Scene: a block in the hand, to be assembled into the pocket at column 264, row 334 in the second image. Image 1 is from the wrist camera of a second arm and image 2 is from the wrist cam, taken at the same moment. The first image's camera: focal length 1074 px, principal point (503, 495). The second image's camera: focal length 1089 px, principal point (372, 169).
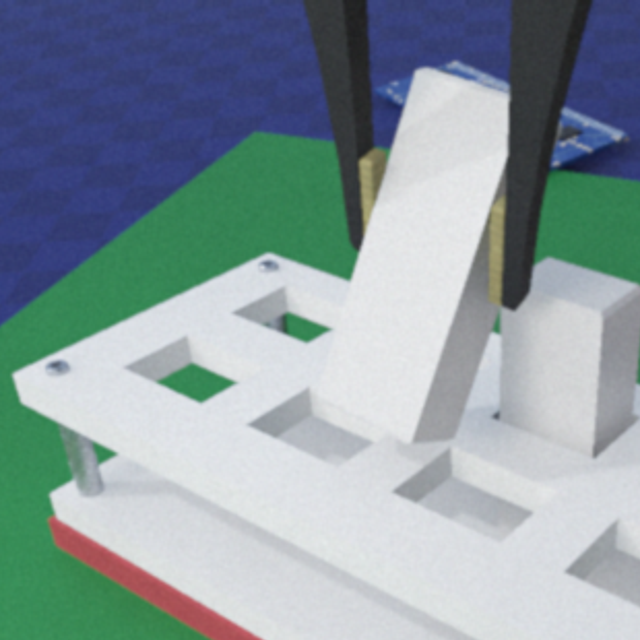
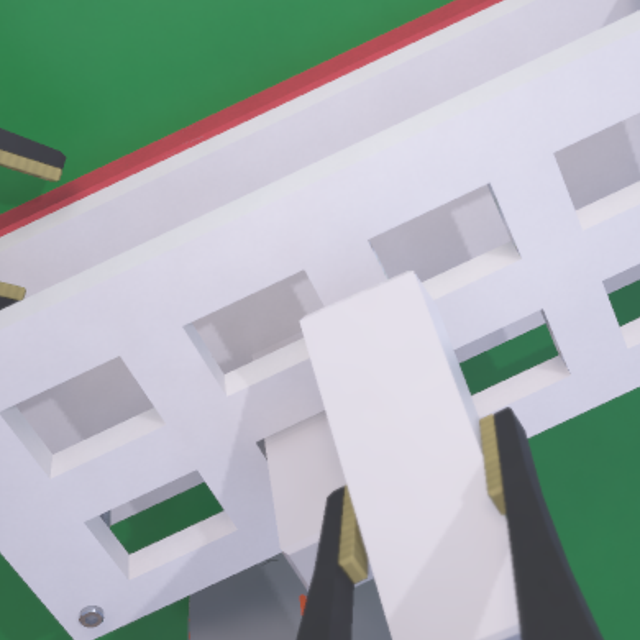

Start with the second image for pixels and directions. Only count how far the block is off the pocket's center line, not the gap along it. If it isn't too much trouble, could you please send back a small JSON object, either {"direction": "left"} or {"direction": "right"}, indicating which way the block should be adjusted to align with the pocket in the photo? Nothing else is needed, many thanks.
{"direction": "left"}

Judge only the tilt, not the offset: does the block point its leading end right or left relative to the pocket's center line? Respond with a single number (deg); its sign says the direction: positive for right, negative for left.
-3

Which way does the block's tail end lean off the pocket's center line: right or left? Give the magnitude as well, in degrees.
Right, 3°

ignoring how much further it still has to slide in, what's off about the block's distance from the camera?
it's too close

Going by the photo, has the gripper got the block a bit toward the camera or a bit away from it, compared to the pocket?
A bit toward the camera, 4.3 mm.

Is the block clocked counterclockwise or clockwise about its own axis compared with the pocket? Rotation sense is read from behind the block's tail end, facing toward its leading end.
Counterclockwise

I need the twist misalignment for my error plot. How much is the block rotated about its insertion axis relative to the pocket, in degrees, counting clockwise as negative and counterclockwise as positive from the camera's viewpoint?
3°

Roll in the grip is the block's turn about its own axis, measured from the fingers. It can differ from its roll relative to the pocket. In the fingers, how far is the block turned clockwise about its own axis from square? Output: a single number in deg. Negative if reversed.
+7

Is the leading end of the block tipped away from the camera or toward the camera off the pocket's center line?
Toward
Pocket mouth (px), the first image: (474, 491)
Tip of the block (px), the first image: (385, 422)
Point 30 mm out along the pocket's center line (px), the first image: (473, 318)
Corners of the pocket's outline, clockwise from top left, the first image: (390, 492), (451, 446), (558, 491), (500, 543)
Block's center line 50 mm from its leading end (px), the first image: (487, 107)
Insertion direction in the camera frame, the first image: [-0.01, 0.80, 0.60]
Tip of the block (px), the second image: (368, 308)
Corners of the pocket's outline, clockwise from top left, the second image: (182, 326), (304, 269), (343, 342), (226, 396)
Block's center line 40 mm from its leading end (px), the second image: (453, 562)
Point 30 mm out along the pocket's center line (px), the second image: (285, 458)
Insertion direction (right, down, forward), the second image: [-0.18, -0.42, 0.89]
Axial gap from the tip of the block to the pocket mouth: 6.5 mm
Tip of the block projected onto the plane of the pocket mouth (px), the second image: (360, 286)
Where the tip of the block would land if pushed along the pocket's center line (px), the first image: (387, 455)
